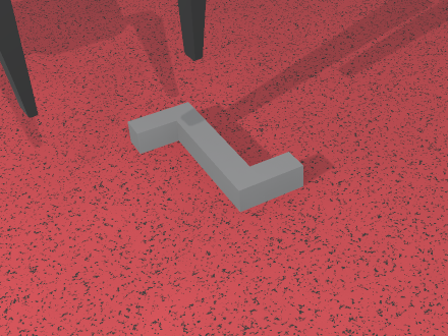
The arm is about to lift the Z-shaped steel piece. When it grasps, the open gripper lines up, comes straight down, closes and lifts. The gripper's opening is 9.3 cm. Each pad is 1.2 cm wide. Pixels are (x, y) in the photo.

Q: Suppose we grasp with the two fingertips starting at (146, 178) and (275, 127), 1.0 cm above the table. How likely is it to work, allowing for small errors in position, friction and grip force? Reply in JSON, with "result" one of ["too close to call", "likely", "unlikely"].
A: {"result": "likely"}
